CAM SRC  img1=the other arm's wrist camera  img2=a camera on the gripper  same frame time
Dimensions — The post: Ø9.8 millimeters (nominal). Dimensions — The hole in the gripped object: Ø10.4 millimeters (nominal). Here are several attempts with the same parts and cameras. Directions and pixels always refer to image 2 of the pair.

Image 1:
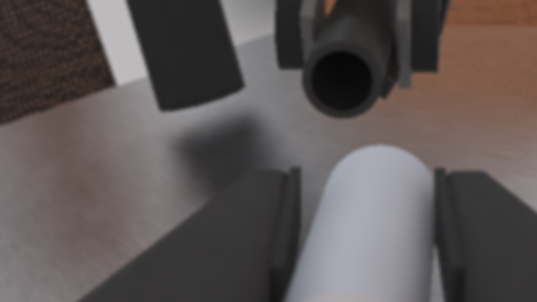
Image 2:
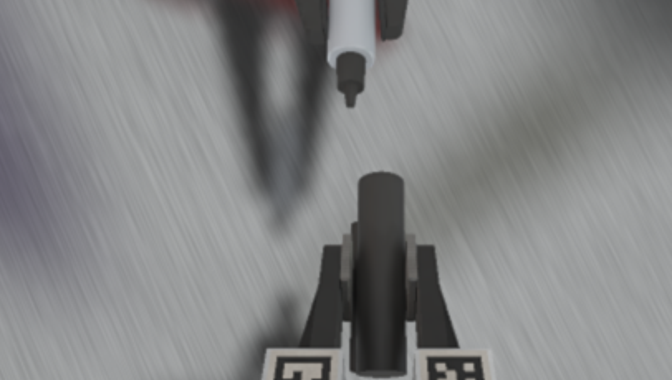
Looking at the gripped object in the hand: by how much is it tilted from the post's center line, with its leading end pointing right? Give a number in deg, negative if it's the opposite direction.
0.0
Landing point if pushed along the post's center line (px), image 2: [381, 95]
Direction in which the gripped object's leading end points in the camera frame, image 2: [0.00, -0.95, 0.30]

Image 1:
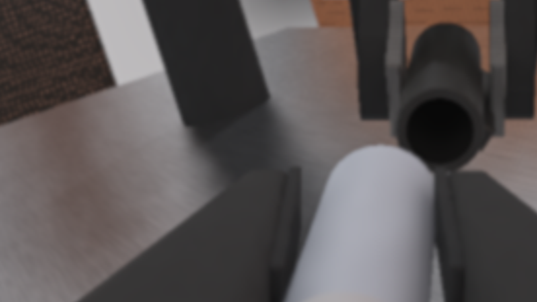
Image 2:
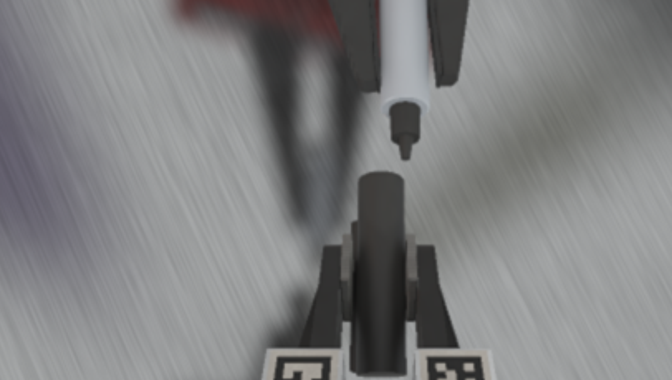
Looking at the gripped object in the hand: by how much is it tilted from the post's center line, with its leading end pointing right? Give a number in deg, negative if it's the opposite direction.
0.0
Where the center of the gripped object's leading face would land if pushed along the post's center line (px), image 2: [381, 154]
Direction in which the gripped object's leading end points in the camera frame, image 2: [0.00, -0.96, 0.26]

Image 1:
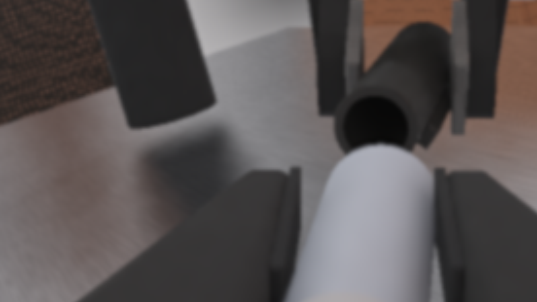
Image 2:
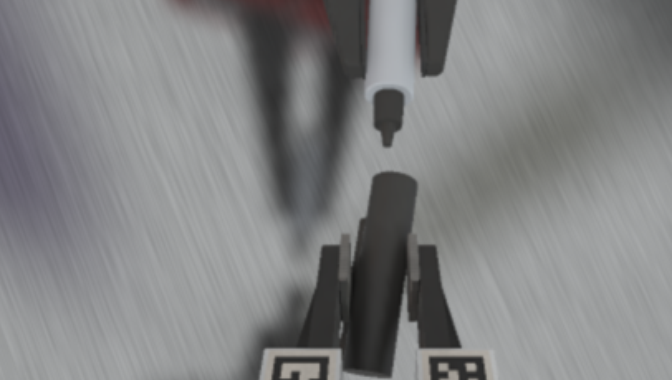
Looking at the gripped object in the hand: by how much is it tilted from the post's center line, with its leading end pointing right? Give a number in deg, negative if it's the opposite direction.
5.8
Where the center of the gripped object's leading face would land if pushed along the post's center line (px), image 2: [396, 142]
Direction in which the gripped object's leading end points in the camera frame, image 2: [0.14, -0.95, 0.27]

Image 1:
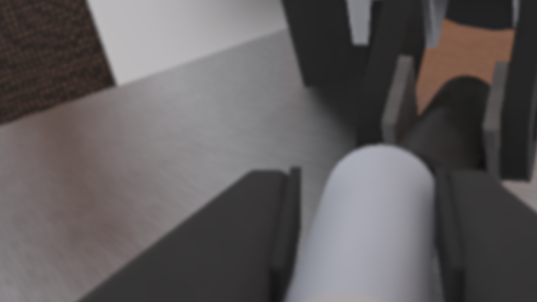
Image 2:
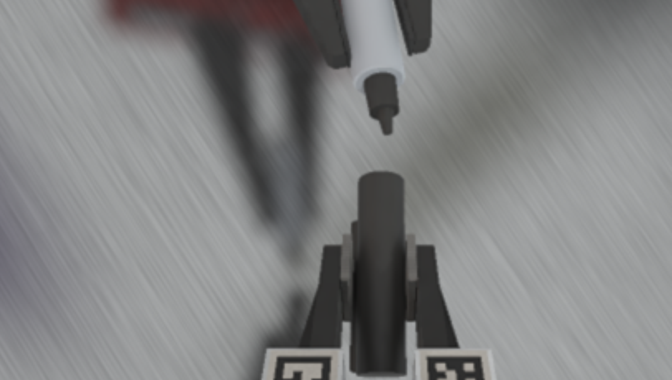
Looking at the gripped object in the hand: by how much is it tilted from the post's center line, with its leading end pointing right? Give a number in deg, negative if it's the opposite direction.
8.2
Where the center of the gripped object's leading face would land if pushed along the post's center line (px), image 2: [376, 147]
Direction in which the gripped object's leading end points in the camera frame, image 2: [0.00, -0.96, 0.26]

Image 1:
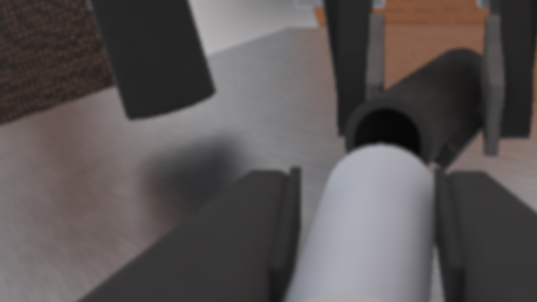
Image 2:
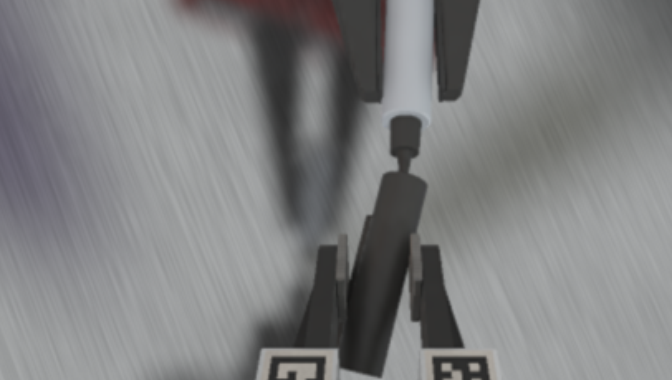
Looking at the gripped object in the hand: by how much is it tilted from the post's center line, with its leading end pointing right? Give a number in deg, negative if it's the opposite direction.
11.1
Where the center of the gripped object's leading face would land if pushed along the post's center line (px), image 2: [405, 170]
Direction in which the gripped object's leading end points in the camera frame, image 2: [0.24, -0.95, 0.19]

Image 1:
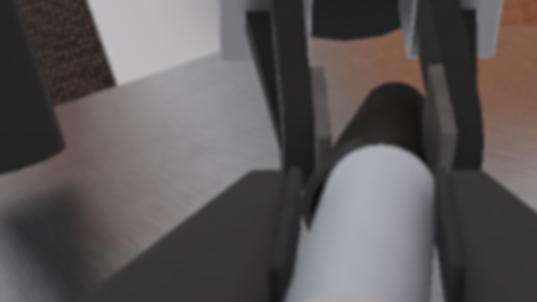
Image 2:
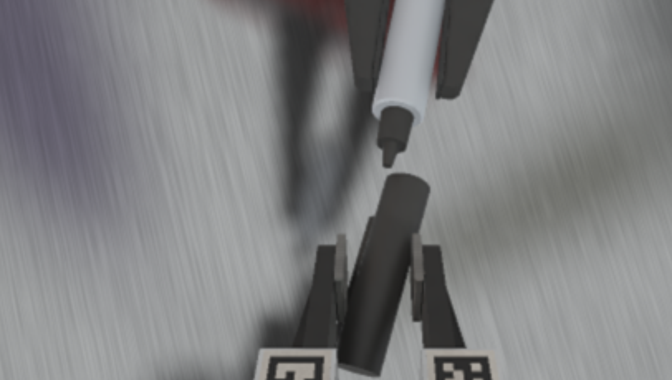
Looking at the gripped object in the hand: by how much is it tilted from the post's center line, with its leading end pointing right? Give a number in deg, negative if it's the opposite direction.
4.6
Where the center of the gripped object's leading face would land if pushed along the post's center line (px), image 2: [408, 181]
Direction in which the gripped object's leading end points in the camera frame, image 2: [0.26, -0.92, 0.28]
